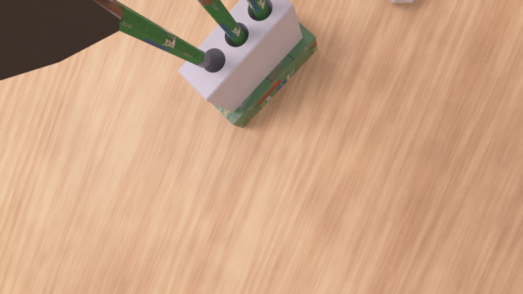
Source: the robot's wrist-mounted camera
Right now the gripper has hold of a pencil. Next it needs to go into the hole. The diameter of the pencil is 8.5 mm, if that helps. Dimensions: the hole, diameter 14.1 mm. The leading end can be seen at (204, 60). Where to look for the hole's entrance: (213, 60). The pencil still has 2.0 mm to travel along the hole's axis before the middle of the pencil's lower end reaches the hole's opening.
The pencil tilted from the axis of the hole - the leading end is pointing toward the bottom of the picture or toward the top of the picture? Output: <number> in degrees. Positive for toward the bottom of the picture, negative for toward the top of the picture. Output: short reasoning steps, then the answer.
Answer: Leading end at (204, 60)
50 mm back along its center line: (164, 39)
If it were straight, that would be at (157, 25)
The difference has a component of 14.4 px toward the bottom of the picture
At about 2.36 px/mm, that's 14.4 / 2.36 = 6.1 mm
Its tail end leans asin(6.1 / 50) = 7° that way, so its leading end points toward the top of the picture
Answer: -7
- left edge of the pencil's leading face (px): (198, 60)
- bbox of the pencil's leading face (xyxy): [198, 54, 209, 66]
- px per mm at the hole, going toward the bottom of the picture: 1.7
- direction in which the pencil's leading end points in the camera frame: [0.18, -0.07, 0.98]
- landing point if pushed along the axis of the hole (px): (205, 61)
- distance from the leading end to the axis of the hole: 5.0 mm
